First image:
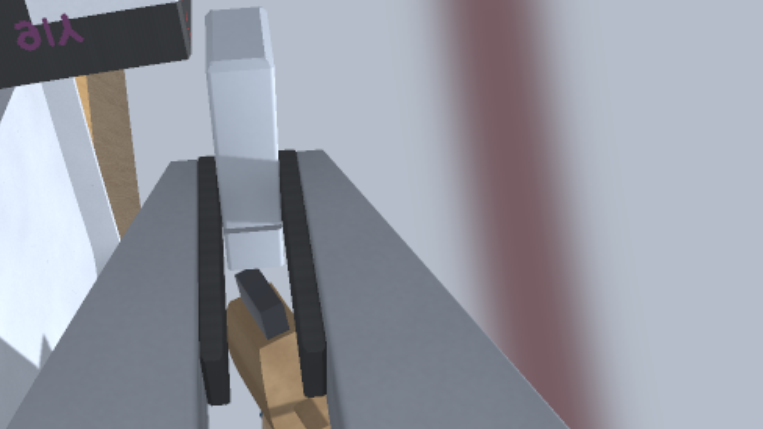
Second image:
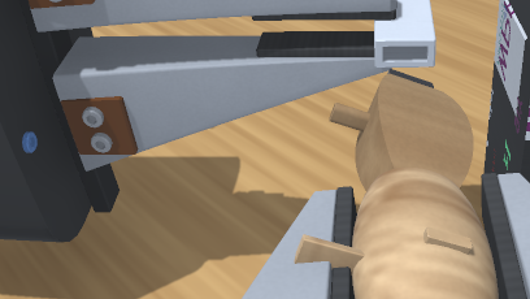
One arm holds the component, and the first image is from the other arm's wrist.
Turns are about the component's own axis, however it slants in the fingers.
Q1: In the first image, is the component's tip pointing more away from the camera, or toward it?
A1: toward

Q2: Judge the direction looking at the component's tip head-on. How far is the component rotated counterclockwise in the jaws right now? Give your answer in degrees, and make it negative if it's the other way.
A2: +27

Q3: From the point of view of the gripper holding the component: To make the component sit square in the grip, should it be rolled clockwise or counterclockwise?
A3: counterclockwise

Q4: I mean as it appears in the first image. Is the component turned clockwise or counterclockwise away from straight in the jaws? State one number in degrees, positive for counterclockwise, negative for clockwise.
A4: +27

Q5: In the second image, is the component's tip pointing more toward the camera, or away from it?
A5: away
